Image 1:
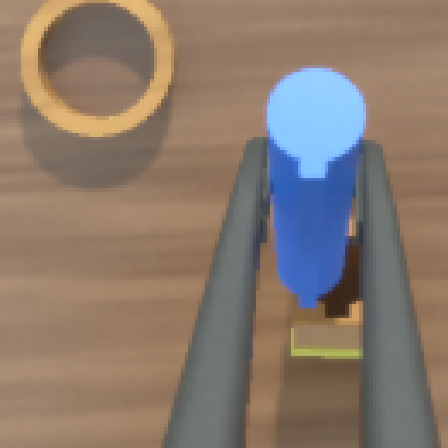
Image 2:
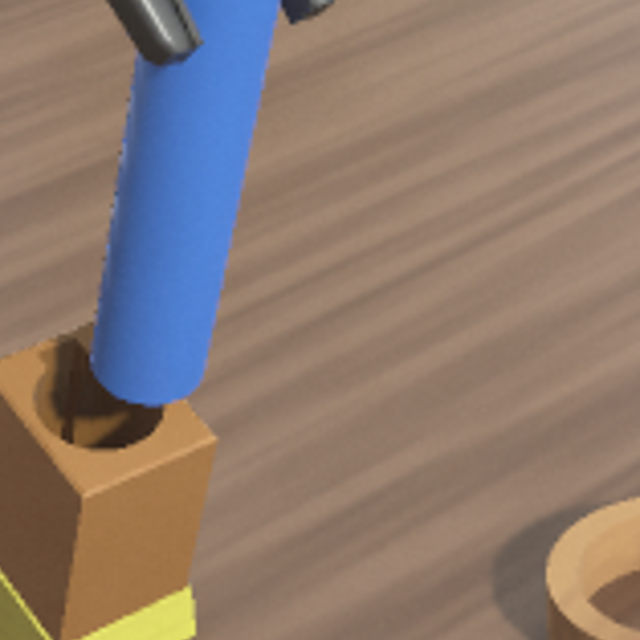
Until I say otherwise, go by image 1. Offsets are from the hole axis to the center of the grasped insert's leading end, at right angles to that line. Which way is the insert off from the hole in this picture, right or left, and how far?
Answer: Left, 5.0 mm
